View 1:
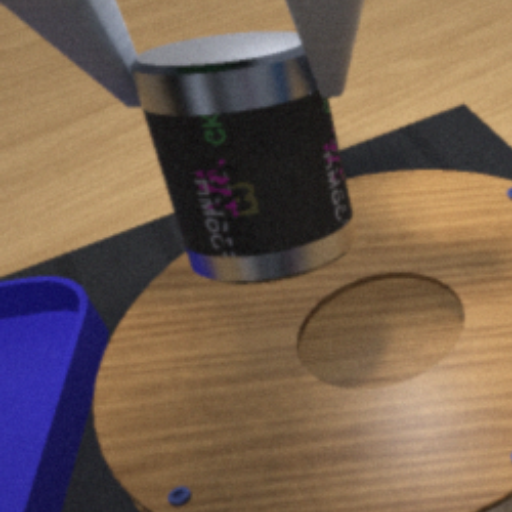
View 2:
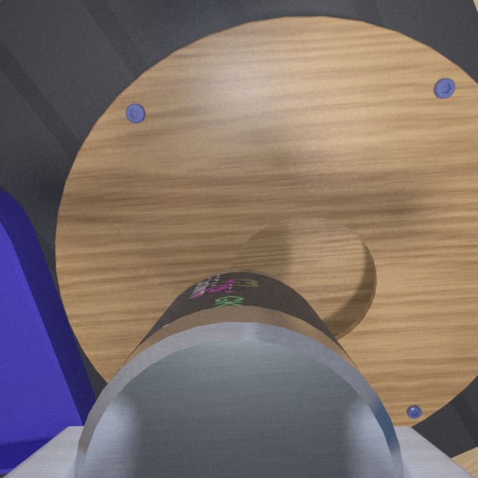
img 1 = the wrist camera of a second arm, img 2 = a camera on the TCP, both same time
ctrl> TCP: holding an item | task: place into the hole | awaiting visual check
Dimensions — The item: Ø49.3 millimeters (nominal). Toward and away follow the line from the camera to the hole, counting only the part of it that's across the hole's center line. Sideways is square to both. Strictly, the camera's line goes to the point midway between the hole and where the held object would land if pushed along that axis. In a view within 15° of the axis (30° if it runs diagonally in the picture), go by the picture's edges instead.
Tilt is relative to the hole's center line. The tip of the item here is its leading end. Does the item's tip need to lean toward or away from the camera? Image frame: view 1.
It needs to lean away from the camera.

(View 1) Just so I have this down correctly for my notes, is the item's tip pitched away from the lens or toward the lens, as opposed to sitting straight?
Toward

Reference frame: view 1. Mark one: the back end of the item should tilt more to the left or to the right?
left

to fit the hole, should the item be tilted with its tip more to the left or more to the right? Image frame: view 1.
right

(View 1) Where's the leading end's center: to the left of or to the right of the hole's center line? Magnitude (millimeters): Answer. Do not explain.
22 mm left

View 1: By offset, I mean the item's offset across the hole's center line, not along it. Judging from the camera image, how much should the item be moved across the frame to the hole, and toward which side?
22 mm toward the right

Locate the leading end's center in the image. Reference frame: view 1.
(277, 253)

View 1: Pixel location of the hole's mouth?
(381, 327)

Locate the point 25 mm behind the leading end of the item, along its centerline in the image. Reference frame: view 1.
(257, 176)

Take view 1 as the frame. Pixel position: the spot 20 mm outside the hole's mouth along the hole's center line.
(367, 283)

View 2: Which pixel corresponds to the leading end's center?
(240, 349)

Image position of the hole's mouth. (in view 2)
(302, 287)

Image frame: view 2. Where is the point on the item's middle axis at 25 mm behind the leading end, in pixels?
(239, 384)

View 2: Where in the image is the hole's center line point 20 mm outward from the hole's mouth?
(310, 315)

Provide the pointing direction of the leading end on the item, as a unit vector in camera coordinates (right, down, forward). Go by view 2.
[0.01, -0.06, 1.00]

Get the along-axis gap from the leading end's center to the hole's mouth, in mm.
36

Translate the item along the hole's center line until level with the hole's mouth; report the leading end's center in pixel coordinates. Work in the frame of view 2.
(240, 292)

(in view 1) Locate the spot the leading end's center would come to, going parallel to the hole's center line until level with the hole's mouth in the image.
(310, 335)
